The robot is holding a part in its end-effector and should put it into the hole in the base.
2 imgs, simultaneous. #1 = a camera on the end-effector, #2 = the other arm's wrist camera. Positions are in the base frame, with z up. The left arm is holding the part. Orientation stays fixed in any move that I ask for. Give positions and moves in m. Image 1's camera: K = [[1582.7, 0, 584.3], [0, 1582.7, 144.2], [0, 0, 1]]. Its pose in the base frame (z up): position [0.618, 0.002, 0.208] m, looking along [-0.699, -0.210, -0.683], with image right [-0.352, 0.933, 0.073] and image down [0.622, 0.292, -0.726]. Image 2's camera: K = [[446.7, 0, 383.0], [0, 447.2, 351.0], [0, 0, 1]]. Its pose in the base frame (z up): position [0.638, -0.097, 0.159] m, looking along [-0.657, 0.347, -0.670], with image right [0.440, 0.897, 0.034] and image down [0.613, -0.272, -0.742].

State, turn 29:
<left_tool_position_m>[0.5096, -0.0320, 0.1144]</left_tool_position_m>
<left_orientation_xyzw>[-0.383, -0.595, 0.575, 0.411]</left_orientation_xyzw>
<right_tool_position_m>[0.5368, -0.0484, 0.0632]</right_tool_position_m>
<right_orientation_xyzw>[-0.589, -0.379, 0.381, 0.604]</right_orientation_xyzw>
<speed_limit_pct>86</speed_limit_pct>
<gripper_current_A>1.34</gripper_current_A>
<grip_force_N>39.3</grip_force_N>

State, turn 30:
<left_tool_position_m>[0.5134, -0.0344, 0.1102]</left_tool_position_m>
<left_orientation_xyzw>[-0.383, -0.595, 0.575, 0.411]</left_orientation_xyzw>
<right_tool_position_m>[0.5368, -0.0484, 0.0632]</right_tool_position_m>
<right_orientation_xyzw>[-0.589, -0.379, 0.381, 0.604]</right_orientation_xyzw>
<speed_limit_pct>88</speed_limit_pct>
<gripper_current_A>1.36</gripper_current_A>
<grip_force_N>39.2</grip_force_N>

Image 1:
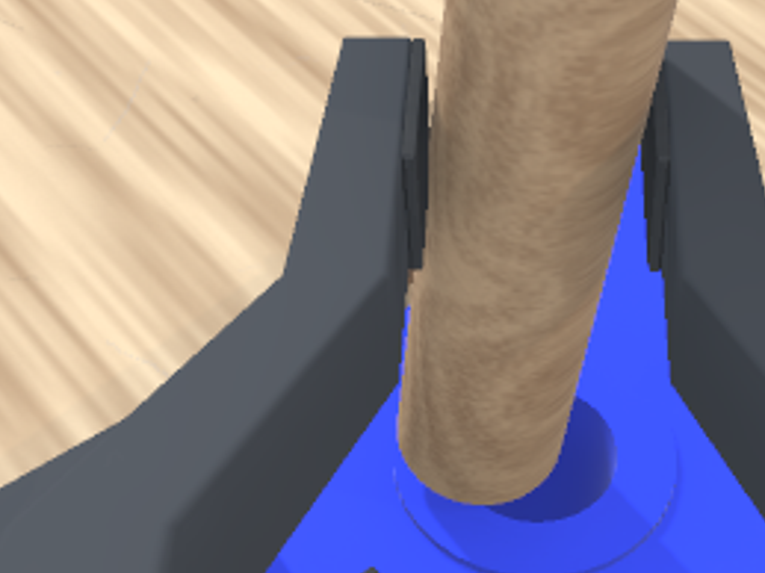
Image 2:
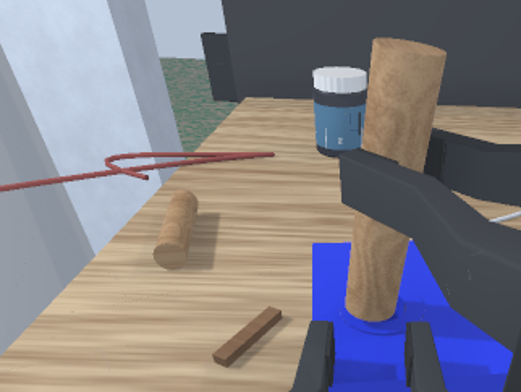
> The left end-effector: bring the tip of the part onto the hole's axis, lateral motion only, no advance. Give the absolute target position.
[0.5110, -0.0282, 0.1102]

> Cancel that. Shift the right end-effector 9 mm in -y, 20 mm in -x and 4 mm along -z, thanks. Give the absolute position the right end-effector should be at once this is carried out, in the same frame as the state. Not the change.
[0.5168, -0.0574, 0.0592]
